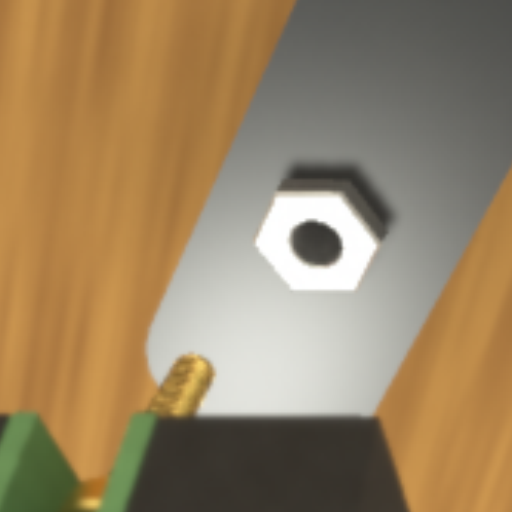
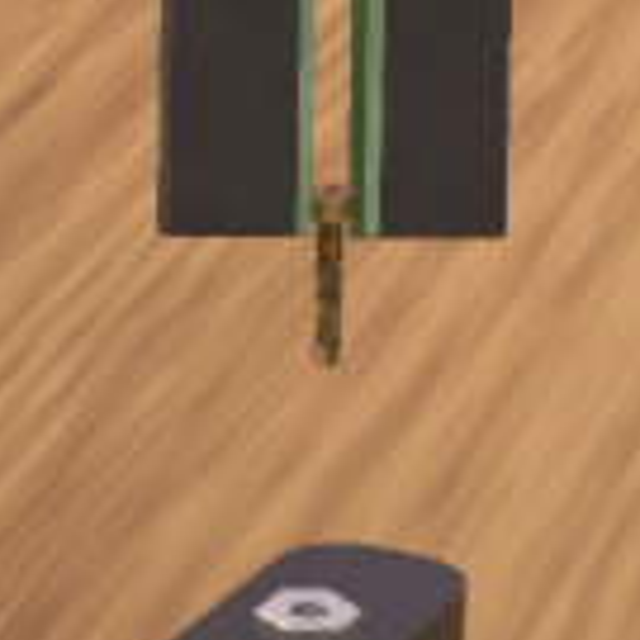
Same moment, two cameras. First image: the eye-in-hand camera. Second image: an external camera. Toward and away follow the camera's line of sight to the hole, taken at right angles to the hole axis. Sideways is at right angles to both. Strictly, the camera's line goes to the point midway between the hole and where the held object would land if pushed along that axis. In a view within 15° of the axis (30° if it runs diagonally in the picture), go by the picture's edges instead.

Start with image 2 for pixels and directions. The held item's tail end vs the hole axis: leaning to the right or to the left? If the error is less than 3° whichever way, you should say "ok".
ok
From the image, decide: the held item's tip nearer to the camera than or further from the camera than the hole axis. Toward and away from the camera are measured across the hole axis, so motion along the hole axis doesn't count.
Nearer
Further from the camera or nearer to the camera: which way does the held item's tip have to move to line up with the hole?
Further
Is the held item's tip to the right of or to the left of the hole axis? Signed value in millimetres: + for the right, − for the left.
0.8
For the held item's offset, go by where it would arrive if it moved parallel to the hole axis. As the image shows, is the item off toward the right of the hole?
Yes
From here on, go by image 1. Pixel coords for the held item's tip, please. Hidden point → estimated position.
(194, 370)
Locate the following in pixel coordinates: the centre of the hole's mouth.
(315, 244)
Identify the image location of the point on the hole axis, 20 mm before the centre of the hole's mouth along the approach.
(252, 360)
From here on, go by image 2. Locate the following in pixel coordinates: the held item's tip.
(327, 363)
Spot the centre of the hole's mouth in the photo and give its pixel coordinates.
(308, 608)
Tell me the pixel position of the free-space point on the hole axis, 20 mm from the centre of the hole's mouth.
(316, 435)
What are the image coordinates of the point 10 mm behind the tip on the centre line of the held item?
(329, 272)
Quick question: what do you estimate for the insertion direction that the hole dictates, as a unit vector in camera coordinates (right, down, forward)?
[-0.02, 0.91, 0.41]
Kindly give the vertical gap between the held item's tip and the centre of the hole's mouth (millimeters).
30.2 mm
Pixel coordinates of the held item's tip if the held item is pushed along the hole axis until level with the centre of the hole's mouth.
(315, 628)
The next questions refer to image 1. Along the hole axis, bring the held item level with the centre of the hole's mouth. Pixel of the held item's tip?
(304, 189)
